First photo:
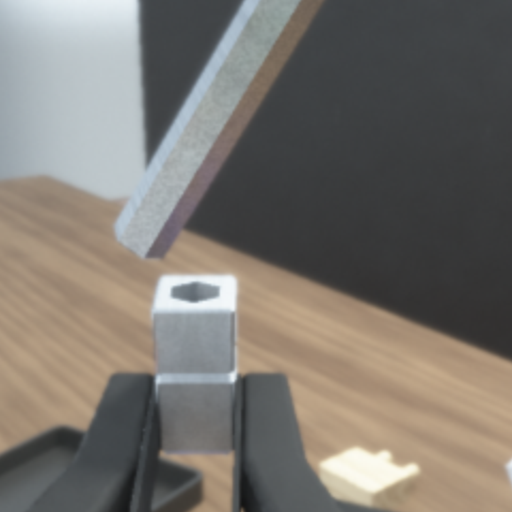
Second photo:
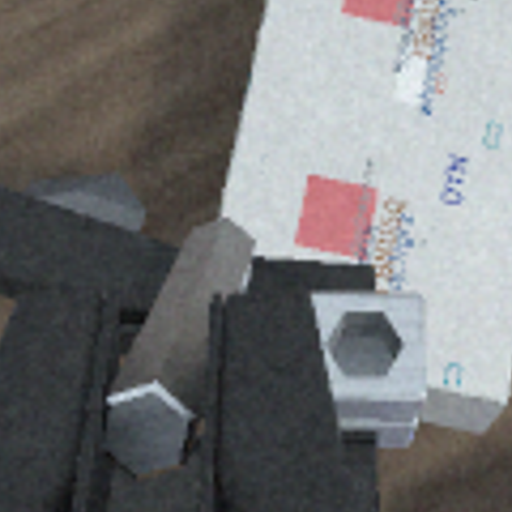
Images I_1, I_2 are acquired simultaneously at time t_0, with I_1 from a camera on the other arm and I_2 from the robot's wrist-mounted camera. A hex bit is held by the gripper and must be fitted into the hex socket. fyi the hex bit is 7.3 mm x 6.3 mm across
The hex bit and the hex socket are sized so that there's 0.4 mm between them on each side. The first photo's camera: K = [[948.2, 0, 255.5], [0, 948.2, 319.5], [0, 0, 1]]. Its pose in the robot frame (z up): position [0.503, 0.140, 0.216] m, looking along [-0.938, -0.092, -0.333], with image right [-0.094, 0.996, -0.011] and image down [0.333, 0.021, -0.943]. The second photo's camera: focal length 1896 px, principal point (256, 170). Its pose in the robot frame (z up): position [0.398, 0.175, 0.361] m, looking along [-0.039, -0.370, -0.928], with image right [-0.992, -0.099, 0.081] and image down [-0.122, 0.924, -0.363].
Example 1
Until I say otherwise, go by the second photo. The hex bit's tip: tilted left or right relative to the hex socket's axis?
right

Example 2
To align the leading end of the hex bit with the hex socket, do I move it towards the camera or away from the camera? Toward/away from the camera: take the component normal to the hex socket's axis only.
towards

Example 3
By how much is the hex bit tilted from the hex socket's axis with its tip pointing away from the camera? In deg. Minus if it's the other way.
31

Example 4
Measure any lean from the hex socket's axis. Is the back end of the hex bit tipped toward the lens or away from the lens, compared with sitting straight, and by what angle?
Toward the lens, 31°

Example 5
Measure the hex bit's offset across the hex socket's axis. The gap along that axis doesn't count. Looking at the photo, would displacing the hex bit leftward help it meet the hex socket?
No

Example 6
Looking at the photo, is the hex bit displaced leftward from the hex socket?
Yes

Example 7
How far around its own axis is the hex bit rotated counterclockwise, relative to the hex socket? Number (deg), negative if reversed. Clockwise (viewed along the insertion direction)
18
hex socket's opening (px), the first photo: (195, 291)
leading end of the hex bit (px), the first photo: (137, 244)
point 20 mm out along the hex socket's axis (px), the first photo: (191, 152)
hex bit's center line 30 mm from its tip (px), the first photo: (266, 30)
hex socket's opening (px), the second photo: (364, 344)
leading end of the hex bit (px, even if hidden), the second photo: (221, 251)
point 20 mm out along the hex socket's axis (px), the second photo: (373, 286)
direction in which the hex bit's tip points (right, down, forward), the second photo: [0.08, -0.18, 0.98]
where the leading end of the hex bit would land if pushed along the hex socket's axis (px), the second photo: (224, 289)
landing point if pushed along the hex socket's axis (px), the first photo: (142, 335)
